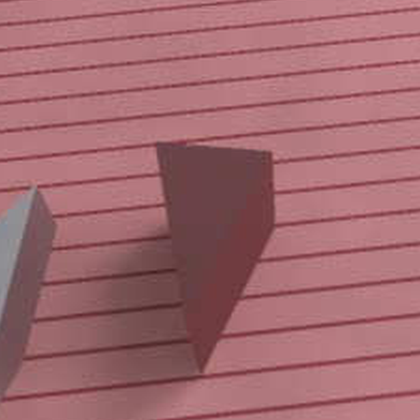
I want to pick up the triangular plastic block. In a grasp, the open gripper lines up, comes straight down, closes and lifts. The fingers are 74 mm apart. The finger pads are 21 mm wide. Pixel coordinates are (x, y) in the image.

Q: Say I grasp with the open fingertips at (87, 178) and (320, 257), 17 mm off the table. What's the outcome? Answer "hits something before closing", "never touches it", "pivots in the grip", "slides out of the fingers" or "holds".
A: holds
